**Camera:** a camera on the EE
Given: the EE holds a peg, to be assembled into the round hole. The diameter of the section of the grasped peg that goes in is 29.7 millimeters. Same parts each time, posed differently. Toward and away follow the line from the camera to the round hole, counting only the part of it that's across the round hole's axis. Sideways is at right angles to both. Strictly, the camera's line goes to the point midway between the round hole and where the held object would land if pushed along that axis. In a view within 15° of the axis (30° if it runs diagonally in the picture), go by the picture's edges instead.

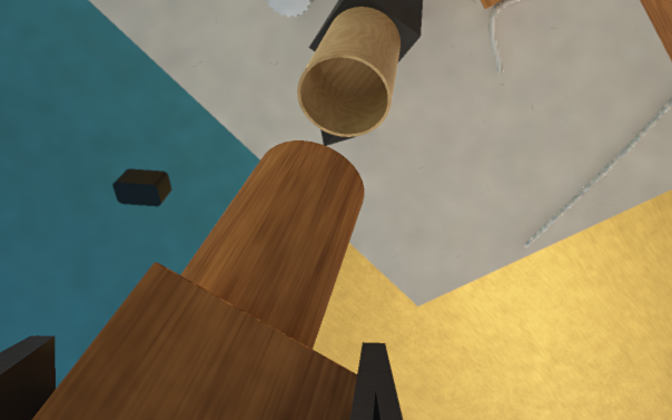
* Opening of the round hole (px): (344, 97)
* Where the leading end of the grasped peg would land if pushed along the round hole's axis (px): (348, 82)

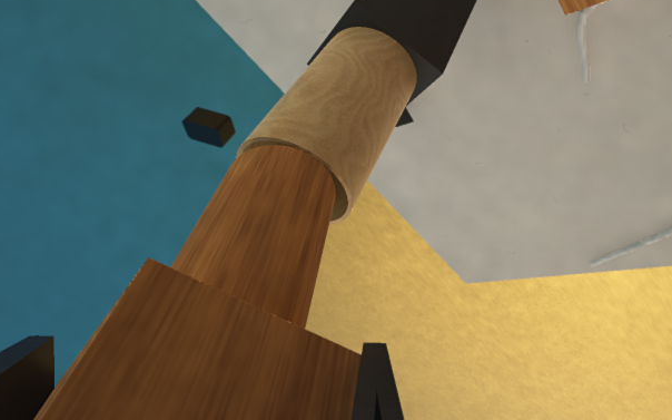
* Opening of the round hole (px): (293, 184)
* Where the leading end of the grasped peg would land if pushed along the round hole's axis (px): (292, 172)

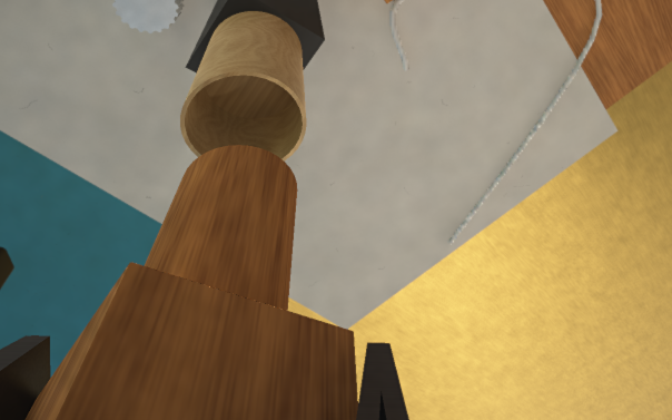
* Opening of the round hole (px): (245, 124)
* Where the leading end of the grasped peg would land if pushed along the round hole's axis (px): (248, 136)

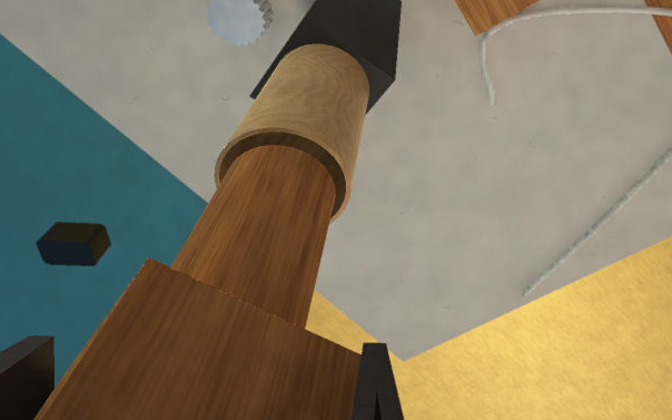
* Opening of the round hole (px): (283, 184)
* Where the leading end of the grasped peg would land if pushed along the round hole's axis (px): (283, 184)

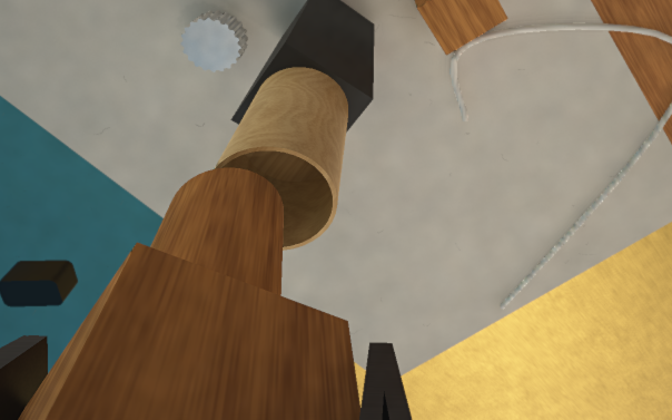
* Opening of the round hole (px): (272, 201)
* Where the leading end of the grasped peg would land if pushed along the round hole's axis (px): (233, 202)

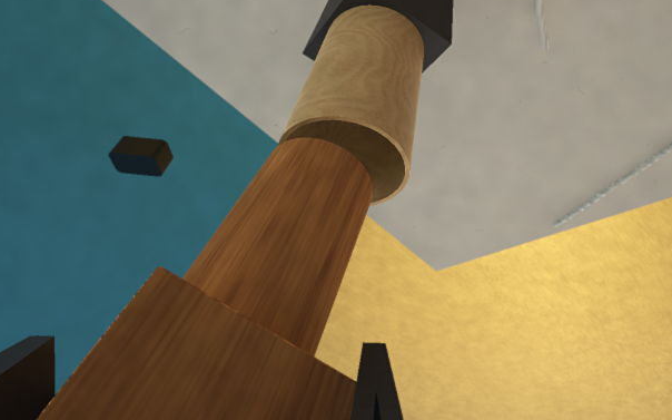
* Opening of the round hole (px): (343, 165)
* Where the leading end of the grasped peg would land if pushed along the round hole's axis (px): (326, 163)

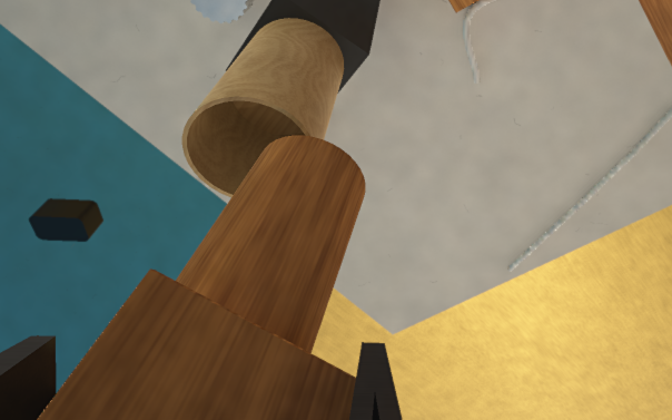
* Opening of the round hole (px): (250, 153)
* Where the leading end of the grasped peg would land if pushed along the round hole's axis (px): (319, 156)

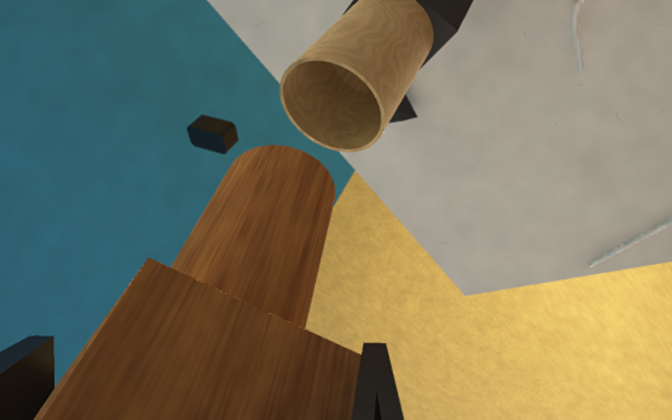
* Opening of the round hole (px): (331, 107)
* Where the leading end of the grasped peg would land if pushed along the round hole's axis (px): (332, 119)
